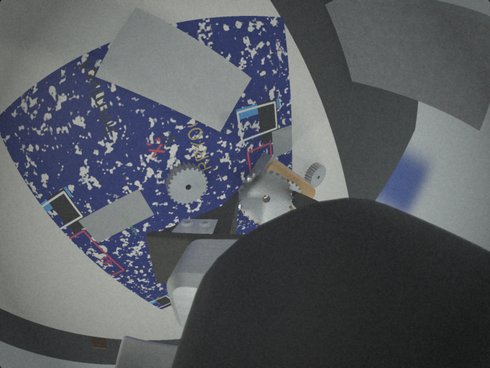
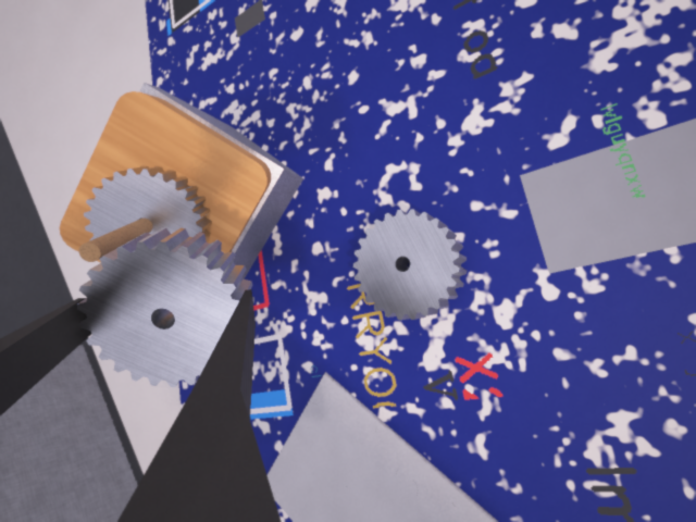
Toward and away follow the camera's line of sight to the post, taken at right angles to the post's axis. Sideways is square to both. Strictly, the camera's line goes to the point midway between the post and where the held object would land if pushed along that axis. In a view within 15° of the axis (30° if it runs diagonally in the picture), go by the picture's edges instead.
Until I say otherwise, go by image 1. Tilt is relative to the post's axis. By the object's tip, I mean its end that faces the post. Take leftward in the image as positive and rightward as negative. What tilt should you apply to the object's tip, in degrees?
-1.8°
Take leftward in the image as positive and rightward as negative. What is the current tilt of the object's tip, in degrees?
1.8°
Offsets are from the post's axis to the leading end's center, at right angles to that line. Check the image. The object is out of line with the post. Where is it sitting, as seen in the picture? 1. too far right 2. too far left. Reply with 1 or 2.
2
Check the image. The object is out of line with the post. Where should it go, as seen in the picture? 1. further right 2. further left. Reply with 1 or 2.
1
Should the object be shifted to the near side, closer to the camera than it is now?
No
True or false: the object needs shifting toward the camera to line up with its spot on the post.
False
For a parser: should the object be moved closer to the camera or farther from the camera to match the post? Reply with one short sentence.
It should be moved farther from the camera.
